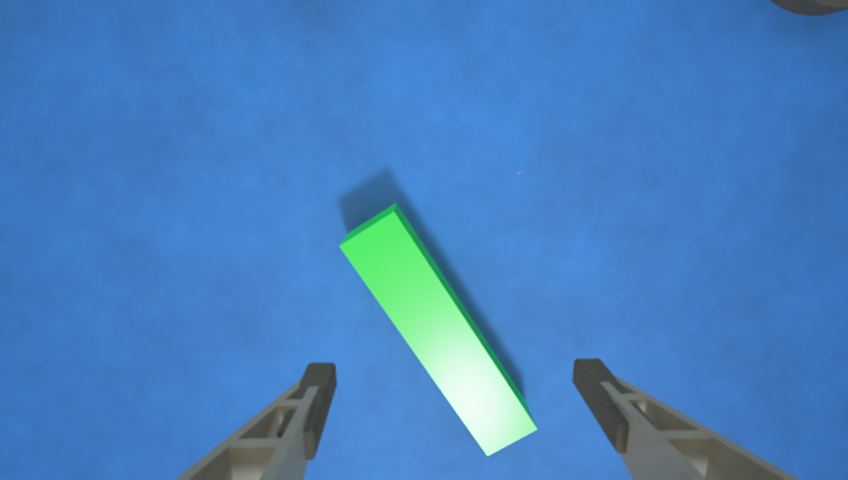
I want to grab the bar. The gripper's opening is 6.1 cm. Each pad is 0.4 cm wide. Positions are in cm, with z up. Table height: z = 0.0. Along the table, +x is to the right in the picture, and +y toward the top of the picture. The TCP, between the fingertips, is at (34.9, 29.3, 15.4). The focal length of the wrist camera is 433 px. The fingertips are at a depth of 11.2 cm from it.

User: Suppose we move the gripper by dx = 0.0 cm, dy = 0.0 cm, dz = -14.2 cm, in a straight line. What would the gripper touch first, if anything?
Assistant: The bar

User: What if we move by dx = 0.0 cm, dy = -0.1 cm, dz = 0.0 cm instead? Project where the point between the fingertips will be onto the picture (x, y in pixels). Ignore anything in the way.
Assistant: (456, 375)

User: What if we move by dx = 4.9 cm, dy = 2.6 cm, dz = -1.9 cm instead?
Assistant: (620, 255)

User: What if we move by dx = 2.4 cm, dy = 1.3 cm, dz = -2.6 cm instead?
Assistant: (524, 288)

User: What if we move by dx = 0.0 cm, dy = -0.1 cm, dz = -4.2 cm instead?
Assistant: (444, 311)

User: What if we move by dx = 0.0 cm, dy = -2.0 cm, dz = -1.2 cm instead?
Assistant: (450, 409)

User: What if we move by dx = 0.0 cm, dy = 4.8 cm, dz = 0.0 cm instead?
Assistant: (458, 184)

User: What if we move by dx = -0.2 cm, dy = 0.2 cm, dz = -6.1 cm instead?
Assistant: (435, 284)

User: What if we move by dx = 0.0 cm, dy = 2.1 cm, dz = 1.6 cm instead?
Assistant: (463, 322)
